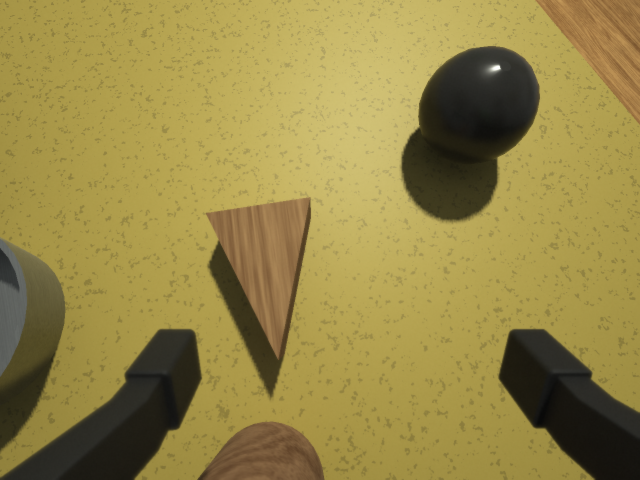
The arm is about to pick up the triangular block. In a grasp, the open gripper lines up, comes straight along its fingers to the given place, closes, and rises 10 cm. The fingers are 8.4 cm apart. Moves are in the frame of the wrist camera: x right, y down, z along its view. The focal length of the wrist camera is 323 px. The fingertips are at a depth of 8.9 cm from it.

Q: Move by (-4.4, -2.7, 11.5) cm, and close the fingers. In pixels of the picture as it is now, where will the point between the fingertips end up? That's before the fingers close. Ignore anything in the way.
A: (264, 247)

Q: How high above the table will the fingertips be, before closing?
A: 1.6 cm

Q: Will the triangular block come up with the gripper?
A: Yes

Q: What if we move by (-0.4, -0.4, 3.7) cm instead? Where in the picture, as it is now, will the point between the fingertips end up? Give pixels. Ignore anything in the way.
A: (333, 311)

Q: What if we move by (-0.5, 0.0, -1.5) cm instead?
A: (337, 378)

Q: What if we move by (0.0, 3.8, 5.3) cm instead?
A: (339, 398)

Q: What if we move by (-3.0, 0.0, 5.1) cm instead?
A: (272, 312)

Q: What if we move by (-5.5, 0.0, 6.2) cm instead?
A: (221, 307)

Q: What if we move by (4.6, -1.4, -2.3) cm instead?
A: (585, 327)

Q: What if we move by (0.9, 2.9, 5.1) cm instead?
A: (360, 379)

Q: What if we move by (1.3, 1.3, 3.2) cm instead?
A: (376, 358)
